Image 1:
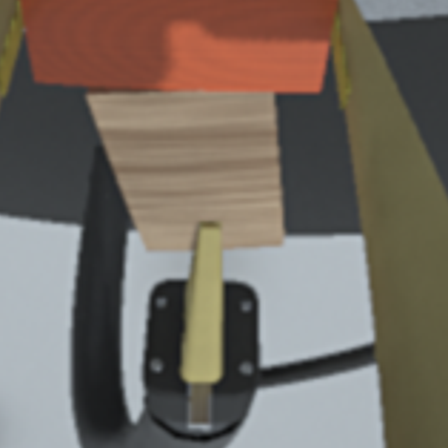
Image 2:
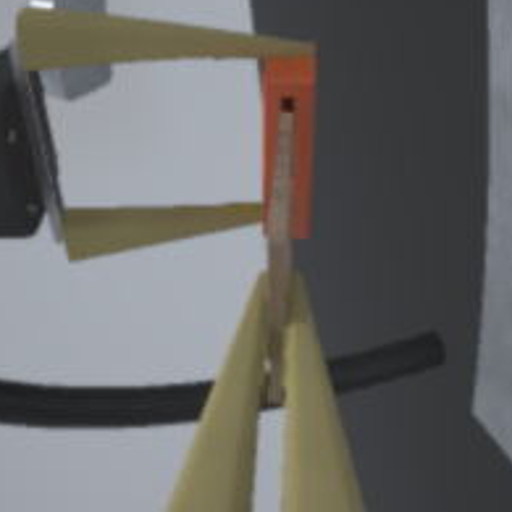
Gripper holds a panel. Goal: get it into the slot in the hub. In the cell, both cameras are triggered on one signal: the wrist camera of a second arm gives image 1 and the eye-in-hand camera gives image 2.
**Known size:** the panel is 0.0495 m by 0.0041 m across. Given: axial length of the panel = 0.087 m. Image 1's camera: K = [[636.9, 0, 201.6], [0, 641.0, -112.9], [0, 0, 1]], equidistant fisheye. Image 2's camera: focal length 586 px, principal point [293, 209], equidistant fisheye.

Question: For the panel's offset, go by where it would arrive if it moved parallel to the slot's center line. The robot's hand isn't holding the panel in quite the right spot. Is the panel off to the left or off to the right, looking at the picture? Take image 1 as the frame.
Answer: It's off to the left.

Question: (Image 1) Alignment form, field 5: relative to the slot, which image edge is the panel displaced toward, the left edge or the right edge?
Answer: Left edge

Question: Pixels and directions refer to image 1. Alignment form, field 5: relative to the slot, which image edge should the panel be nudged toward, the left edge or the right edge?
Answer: Right edge

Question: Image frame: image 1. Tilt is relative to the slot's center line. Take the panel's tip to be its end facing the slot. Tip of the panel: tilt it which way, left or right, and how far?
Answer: 8° to the right

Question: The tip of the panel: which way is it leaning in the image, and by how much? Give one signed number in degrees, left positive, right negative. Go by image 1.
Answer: 8°

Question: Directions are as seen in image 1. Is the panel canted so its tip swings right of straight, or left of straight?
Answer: Left
